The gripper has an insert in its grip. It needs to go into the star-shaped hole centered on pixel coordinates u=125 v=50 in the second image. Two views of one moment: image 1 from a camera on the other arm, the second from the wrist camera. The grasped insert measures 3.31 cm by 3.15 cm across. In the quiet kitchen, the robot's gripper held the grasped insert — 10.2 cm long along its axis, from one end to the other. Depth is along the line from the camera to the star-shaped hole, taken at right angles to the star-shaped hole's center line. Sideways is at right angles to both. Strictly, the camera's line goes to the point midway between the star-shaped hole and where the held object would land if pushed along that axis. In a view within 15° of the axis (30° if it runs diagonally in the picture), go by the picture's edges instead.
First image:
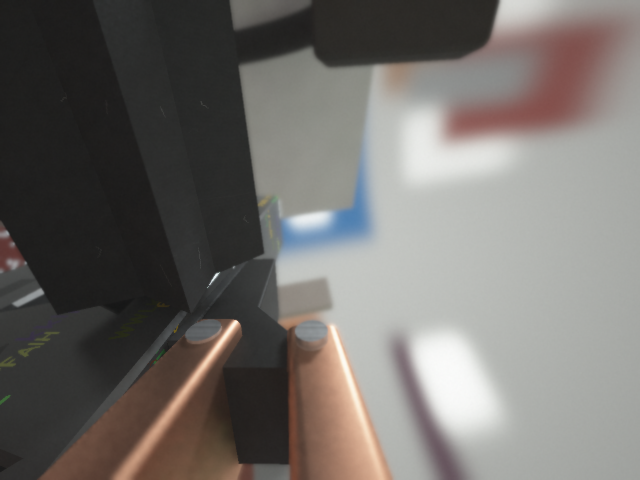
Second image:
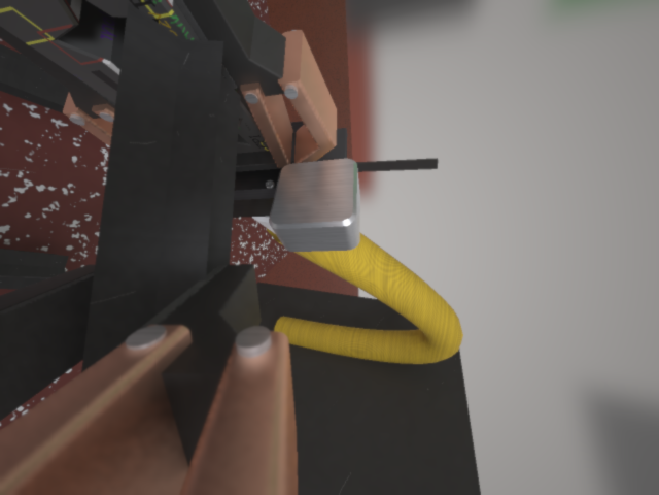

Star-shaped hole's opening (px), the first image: (124, 268)
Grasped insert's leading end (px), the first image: (178, 266)
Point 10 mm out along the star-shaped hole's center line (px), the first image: (108, 227)
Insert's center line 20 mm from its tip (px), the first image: (146, 164)
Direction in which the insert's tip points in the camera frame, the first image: [0.03, 0.92, 0.40]
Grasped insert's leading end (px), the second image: (184, 66)
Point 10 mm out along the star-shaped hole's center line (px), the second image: (121, 81)
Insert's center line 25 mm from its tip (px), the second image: (177, 143)
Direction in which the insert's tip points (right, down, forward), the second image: [0.02, -0.99, 0.11]
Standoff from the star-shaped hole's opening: 3.1 mm
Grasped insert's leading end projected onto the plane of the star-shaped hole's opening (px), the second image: (185, 56)
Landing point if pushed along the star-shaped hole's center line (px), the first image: (182, 280)

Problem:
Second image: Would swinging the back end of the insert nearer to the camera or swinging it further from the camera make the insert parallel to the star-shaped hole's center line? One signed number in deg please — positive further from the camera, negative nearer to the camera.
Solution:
-1

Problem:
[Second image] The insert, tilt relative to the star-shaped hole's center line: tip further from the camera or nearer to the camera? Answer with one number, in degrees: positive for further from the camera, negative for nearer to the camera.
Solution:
-1

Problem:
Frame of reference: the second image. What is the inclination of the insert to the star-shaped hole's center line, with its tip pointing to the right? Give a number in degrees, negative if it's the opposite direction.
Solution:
1

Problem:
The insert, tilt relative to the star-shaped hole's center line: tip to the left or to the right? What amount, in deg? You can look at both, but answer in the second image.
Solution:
1° right

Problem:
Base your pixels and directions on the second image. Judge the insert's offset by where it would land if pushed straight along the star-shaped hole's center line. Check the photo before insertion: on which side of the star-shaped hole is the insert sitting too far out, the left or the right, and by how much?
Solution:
The right, 14.3 mm

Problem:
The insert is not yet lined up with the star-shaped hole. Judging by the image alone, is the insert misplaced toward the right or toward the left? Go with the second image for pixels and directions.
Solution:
Toward the right
